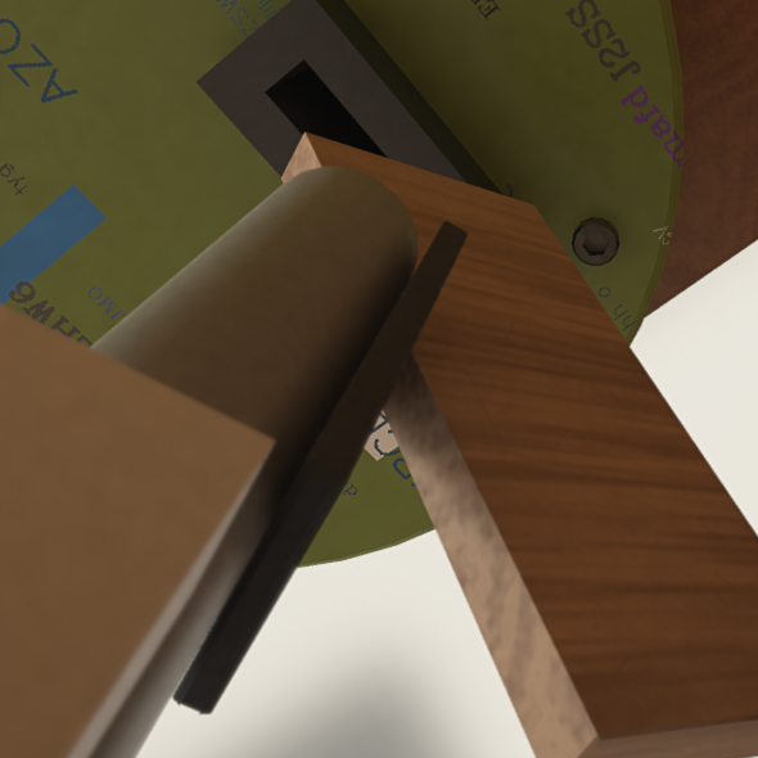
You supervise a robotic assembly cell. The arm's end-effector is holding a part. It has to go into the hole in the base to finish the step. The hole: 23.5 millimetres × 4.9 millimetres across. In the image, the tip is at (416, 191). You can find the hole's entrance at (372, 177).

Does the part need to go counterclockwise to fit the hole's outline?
No
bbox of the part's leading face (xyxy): [280, 130, 533, 241]
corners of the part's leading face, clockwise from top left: (304, 130), (533, 203), (509, 241), (280, 176)
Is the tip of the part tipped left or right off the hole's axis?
left
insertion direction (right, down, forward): [-0.01, -0.40, 0.92]
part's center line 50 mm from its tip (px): (688, 669)
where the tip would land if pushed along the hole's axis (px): (433, 167)
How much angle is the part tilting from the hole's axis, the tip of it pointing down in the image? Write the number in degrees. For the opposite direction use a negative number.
-21
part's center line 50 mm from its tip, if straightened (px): (200, 487)
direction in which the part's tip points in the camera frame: [-0.46, -0.65, 0.61]
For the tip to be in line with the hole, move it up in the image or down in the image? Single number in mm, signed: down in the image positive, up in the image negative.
0.9
